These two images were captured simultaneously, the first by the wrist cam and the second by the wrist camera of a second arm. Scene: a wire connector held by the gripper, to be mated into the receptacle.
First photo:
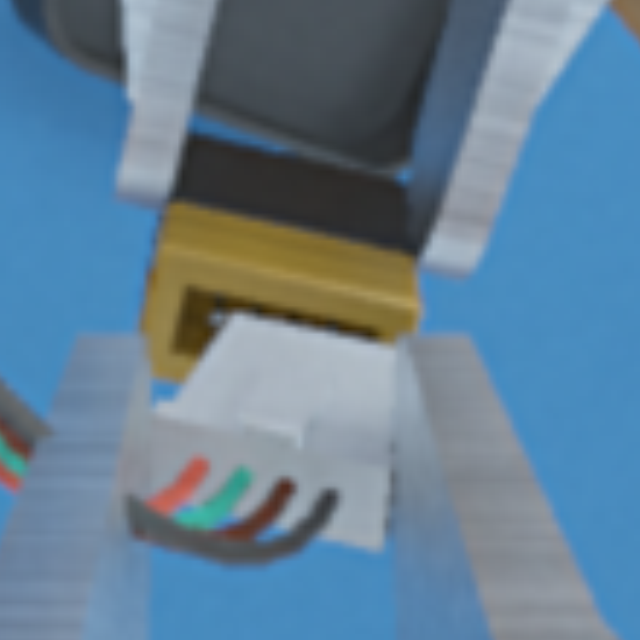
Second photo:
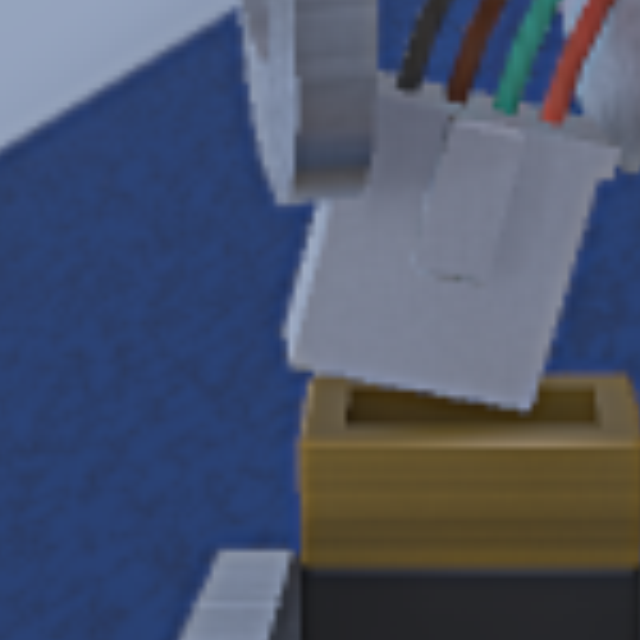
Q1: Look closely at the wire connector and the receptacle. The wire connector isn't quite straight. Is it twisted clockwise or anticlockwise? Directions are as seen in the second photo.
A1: anticlockwise
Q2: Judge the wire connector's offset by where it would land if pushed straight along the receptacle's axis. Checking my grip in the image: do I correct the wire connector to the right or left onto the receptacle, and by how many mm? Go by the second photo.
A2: Right, 4.1 mm
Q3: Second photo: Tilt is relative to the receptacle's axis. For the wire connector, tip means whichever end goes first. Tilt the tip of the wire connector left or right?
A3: Right
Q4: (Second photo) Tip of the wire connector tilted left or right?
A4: Left
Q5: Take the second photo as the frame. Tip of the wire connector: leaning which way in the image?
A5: Left
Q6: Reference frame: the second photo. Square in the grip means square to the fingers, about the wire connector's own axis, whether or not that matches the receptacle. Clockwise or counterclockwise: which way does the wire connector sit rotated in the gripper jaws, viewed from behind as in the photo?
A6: Clockwise
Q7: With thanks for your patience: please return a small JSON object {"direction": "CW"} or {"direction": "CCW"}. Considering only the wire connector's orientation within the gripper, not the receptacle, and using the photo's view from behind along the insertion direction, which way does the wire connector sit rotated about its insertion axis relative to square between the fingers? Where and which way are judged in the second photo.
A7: {"direction": "CW"}
